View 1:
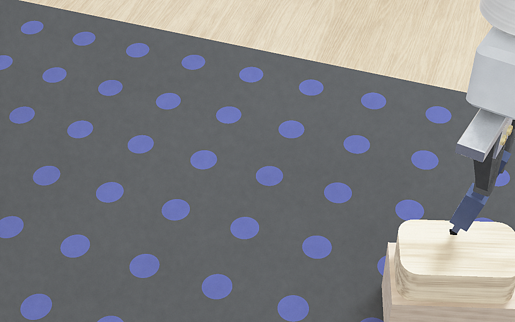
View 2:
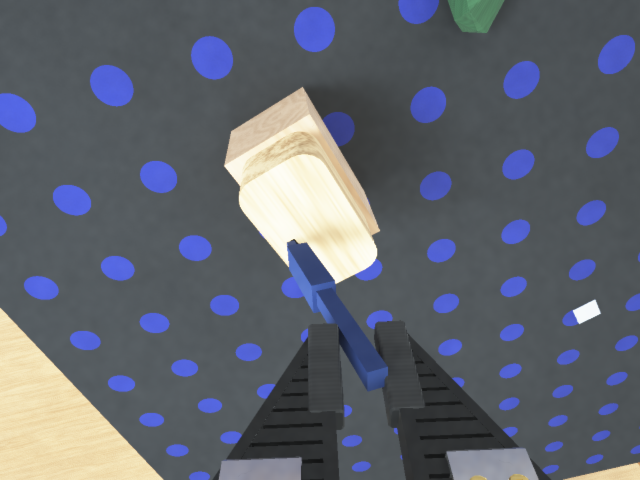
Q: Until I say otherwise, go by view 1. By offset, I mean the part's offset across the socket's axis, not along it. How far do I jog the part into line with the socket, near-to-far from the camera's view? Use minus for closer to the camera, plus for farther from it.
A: -0.9 mm
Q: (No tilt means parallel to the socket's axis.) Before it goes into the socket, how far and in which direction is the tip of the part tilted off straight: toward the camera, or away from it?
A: 15° away from the camera
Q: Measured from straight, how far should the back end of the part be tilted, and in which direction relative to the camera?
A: 15°, away from the camera
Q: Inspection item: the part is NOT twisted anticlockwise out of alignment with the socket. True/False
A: True
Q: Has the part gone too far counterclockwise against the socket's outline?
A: No
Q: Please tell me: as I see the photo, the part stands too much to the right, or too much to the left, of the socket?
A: Too much to the right
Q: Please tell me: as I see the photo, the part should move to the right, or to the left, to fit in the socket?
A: To the left
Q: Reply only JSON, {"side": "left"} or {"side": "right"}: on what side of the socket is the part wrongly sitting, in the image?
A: {"side": "right"}
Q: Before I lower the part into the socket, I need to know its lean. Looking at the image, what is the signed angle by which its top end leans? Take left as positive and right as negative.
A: -9°
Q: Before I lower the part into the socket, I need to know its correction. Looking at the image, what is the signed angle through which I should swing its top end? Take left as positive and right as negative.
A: 9°
